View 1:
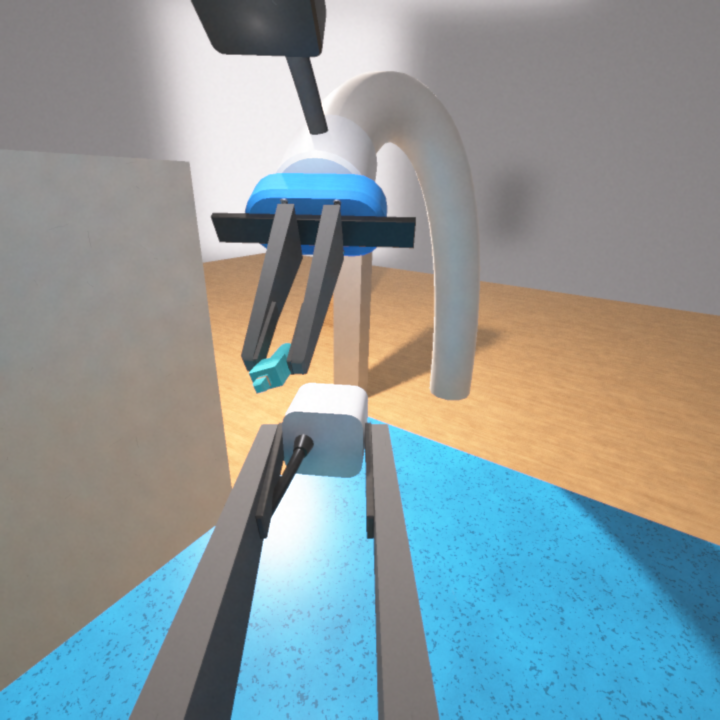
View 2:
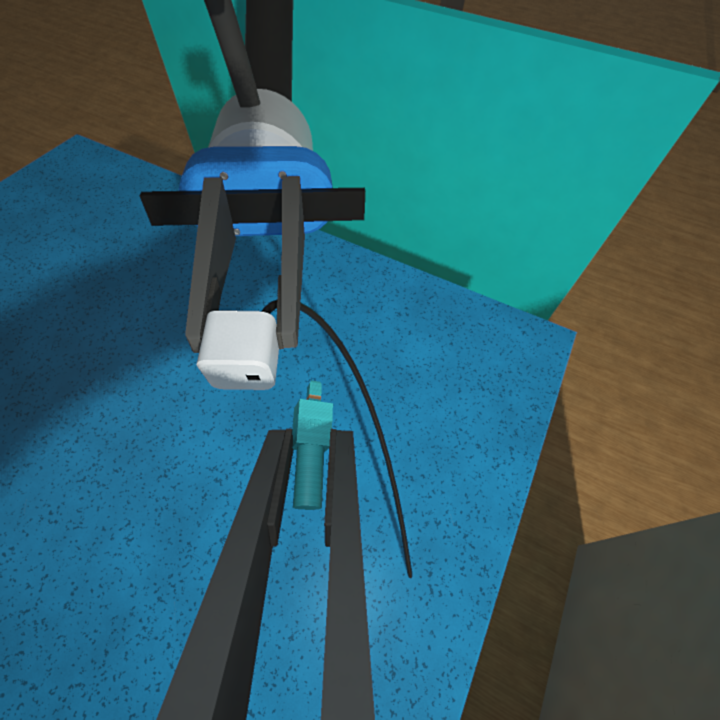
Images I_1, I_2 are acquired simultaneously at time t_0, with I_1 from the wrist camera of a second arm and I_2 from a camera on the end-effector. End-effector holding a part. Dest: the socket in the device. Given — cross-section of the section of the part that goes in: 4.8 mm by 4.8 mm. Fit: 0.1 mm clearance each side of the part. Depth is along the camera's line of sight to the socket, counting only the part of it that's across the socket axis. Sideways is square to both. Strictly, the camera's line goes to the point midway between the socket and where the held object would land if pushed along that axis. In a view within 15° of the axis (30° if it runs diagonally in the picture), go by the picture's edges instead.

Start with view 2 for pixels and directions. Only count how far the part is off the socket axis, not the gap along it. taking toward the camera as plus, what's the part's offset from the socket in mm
+10.5 mm
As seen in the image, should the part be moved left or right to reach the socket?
Left
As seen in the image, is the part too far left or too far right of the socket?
Too far right
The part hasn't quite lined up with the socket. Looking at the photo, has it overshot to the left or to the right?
It has overshot to the right.
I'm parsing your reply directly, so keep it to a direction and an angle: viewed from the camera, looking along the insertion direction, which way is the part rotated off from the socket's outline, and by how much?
clockwise 19°
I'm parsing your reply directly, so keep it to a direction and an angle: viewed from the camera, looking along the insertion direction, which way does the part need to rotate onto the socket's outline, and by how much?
counterclockwise 19°
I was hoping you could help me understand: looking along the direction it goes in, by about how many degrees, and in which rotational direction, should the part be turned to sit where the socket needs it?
19° counterclockwise
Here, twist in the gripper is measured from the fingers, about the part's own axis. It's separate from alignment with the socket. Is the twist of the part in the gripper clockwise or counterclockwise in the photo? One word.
clockwise
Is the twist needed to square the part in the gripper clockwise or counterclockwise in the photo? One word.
counterclockwise
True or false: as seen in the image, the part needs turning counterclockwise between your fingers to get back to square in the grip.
True
